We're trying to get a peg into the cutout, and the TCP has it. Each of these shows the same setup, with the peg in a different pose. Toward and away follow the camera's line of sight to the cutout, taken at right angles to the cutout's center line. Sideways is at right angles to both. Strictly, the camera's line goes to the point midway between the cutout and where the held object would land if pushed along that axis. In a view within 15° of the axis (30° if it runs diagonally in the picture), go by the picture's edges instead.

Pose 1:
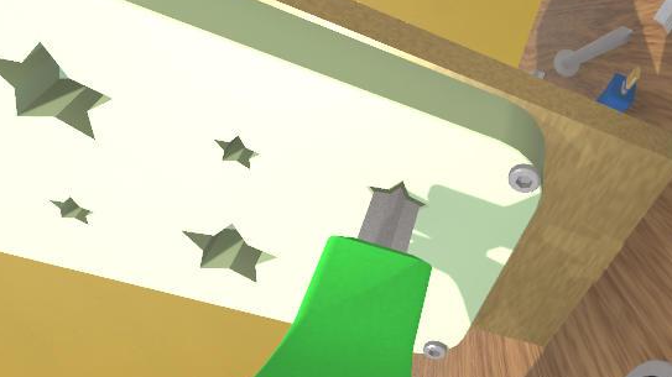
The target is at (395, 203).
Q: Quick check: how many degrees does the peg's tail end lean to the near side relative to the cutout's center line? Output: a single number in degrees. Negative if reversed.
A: 0
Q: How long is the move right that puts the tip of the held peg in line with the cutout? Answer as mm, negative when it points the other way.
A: 0.0
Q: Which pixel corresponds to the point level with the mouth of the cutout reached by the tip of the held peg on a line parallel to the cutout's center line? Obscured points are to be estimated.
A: (395, 203)

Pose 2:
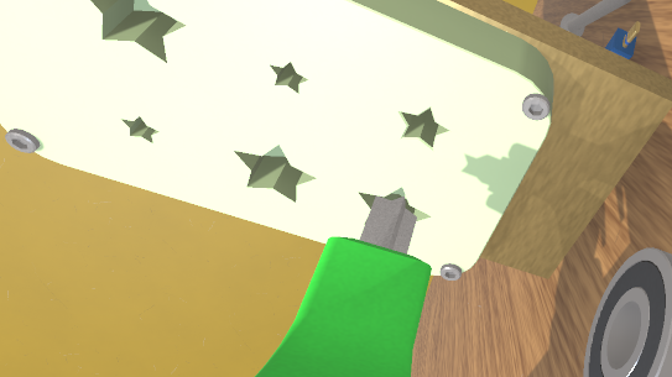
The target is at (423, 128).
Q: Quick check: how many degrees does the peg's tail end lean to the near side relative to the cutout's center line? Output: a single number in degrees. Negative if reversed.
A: 7
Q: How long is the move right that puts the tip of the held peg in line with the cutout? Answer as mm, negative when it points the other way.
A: 0.6
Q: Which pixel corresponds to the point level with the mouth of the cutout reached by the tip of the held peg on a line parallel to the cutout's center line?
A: (419, 132)

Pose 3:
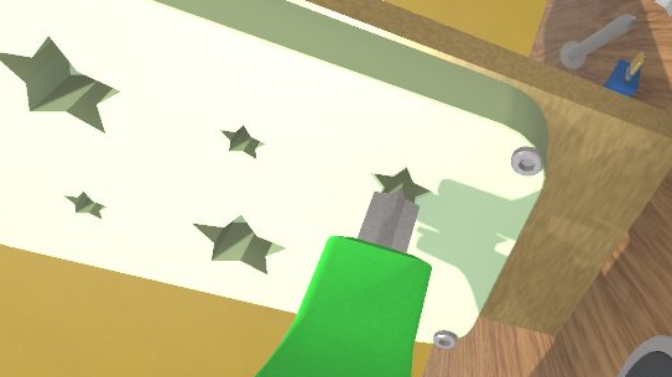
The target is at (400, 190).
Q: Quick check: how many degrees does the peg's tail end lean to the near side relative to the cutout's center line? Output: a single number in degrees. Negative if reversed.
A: 0
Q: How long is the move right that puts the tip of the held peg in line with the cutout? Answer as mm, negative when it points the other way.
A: 0.1
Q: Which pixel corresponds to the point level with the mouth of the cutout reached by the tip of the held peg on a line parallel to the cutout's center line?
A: (398, 195)

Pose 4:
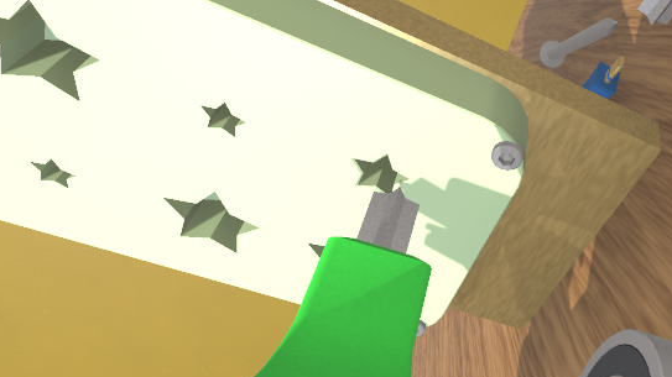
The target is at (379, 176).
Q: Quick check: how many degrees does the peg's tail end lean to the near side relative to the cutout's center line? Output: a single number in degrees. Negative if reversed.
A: 0
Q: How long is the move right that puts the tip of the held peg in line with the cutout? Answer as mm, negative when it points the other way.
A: -4.5
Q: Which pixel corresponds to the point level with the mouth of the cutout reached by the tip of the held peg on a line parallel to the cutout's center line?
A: (401, 184)

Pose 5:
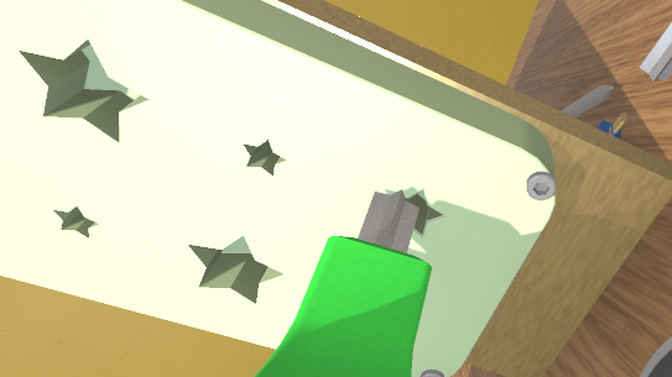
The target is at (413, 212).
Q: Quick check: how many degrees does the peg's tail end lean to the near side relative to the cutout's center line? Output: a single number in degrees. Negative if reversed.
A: -11
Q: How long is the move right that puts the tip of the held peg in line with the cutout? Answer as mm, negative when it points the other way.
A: 3.9
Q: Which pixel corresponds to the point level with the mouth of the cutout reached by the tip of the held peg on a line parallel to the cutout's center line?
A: (397, 198)

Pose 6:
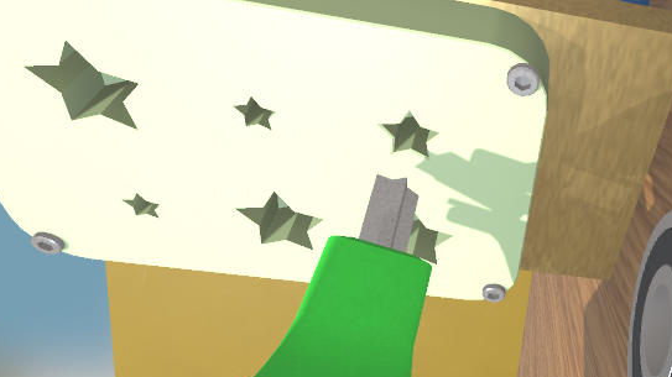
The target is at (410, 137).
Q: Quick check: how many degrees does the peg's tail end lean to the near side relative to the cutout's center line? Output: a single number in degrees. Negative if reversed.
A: -9
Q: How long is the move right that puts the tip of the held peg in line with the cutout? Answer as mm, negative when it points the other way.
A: 0.0
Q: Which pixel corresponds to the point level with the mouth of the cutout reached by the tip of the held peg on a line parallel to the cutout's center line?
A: (405, 153)

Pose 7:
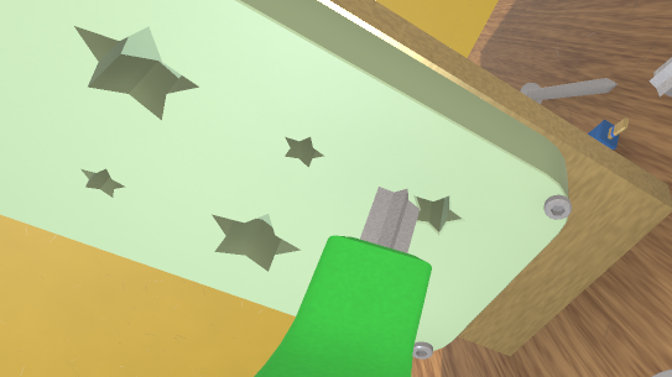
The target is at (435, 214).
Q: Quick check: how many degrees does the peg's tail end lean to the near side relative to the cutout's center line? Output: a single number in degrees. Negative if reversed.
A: -3
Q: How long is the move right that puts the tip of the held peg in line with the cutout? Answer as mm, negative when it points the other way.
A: 8.3
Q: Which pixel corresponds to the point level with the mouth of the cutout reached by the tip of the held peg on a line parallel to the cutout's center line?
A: (402, 176)

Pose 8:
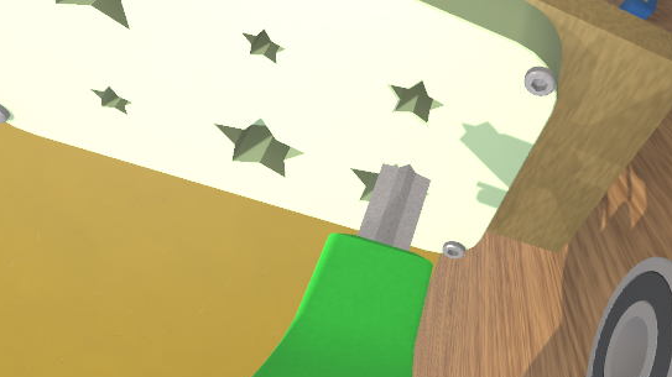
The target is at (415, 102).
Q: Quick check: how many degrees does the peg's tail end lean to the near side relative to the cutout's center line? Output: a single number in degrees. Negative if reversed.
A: -13
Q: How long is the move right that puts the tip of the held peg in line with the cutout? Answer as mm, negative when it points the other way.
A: -2.4
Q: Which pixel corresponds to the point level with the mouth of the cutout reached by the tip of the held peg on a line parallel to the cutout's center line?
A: (428, 104)
